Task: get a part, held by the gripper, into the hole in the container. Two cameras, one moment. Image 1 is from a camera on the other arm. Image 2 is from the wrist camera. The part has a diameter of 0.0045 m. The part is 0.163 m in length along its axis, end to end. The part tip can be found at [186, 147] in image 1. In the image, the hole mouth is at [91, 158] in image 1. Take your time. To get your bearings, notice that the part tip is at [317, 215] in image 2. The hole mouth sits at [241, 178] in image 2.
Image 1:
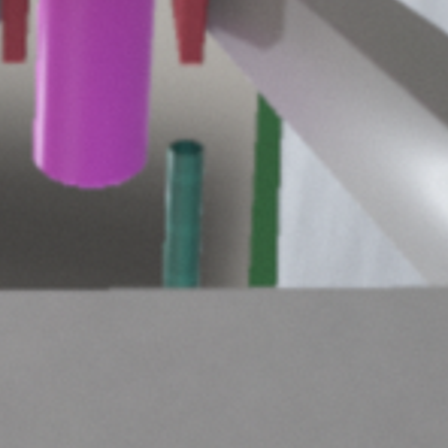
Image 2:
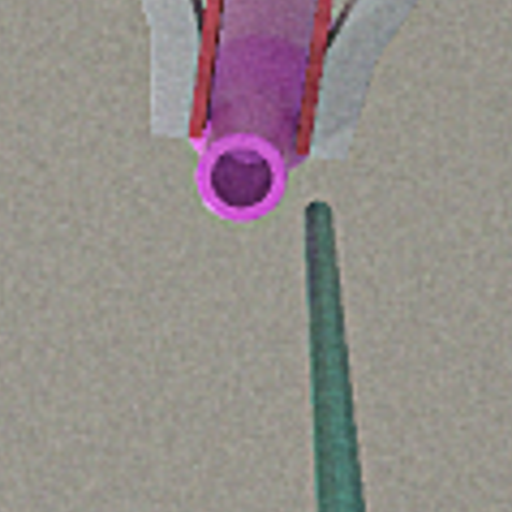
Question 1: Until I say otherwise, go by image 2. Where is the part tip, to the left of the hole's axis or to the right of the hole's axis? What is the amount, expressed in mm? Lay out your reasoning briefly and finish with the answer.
Tip at [317, 215], hole at [241, 178]
Gap along the axis ≈ 0.8 mm
Pushed straight in, it lands at [317, 214]
Its miss has a component of 77.8 px to the right
Scale that way ≈ 6.74 px/mm
Offset = 77.8 / 6.74 = 11.5 mm
Answer: Right, 11.5 mm
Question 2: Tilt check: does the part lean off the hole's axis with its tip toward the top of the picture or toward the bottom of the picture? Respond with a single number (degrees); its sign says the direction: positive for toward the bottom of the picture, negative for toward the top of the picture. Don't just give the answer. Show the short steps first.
Tip at [317, 215]
50 mm back along its center line: [324, 308]
If it were straight, that would be at [313, 316]
The difference has a component of 9.0 px toward the top of the picture
At about 7.65 px/mm, that's 9.0 / 7.65 = 1.2 mm
Its back end leans asin(1.2 / 50) = 1° that way, so its tip points toward the bottom of the picture
Answer: 1
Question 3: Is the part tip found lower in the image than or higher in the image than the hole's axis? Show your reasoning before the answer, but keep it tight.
Tip at [317, 215], hole at [241, 178]
Gap along the axis ≈ 0.8 mm
Pushed straight in, it lands at [317, 214]
Its miss has a component of 33.4 px toward the bottom of the picture
Scale that way ≈ 6.52 px/mm
Offset = 33.4 / 6.52 = 5.1 mm
Answer: Lower
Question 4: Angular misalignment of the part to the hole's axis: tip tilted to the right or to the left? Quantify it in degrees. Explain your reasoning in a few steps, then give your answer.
Tip at [317, 215]
50 mm back along its center line: [324, 308]
If it were straight, that would be at [313, 316]
The difference has a component of 10.8 px to the right
At about 8.1 px/mm, that's 10.8 / 8.1 = 1.3 mm
Its back end leans asin(1.3 / 50) = 1° that way, so its tip points to the left
Answer: Left, 1 deg
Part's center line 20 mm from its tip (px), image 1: [181, 286]
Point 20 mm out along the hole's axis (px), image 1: [85, 298]
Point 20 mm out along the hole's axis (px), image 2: [234, 211]
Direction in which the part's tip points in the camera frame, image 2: [0.12, -0.31, 0.94]
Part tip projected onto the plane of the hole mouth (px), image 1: [187, 142]
